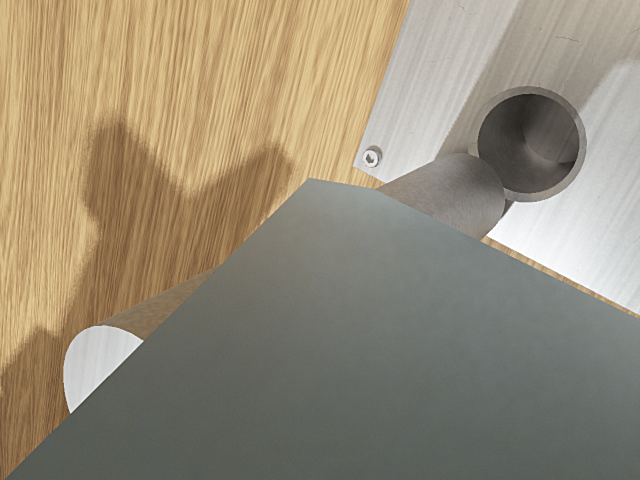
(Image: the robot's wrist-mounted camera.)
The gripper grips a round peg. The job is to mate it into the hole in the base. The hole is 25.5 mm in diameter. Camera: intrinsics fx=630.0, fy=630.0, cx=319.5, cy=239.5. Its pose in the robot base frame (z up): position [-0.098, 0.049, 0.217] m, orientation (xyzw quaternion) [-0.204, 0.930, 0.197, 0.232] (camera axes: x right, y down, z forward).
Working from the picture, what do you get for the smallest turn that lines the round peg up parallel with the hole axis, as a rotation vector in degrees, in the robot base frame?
[1, 0, 0]
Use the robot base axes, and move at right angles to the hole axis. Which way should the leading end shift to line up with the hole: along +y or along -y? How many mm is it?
19 mm -y
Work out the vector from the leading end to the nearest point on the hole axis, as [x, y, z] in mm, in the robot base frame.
[-8.9, -19.0, 0.0]
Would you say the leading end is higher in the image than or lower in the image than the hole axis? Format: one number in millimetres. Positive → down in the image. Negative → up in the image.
15
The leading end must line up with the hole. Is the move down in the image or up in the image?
up
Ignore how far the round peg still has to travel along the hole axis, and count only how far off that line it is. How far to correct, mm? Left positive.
-15 mm
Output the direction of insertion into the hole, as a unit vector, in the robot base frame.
[0.00, 0.00, -1.00]
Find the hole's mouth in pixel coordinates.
[524, 145]
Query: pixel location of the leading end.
[460, 197]
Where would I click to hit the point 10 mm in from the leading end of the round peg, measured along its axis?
[446, 206]
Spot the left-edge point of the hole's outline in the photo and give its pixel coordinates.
[475, 141]
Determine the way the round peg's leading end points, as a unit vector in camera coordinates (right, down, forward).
[0.52, -0.28, 0.81]
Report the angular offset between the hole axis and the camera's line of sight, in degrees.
16
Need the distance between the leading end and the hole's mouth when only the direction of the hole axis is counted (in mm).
3
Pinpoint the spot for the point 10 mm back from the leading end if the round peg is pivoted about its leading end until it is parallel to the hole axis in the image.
[447, 206]
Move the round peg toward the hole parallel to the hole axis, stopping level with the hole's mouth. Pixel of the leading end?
[463, 195]
